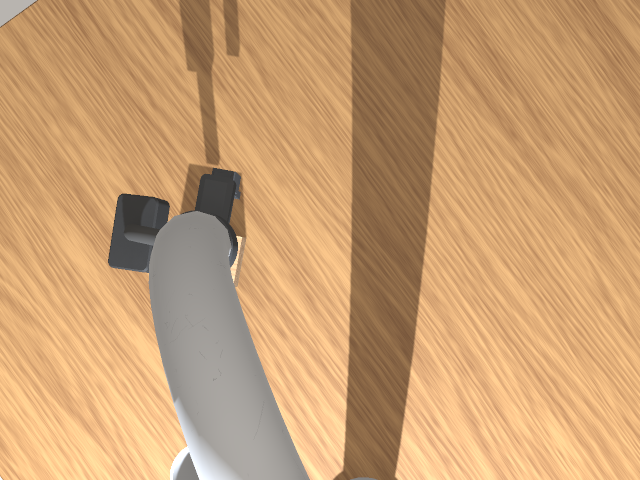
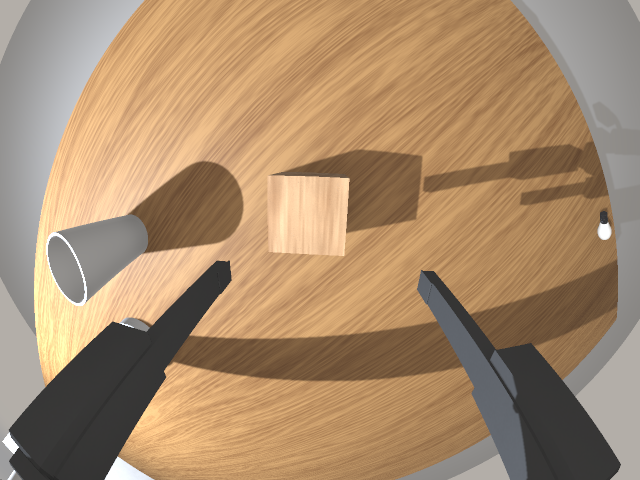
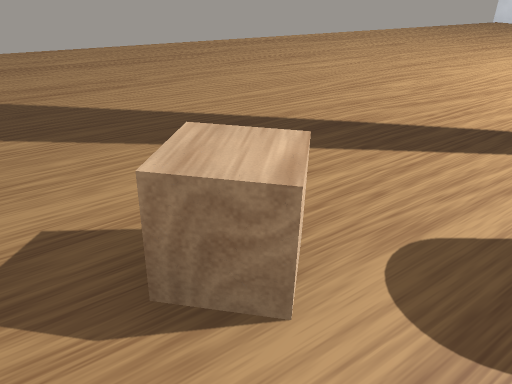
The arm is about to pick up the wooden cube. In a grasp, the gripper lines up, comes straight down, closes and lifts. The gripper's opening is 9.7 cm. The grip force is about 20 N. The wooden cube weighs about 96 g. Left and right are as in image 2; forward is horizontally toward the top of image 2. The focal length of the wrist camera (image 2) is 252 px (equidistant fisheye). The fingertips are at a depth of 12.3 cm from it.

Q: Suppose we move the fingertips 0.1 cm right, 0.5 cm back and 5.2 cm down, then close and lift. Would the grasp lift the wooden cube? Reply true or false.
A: false
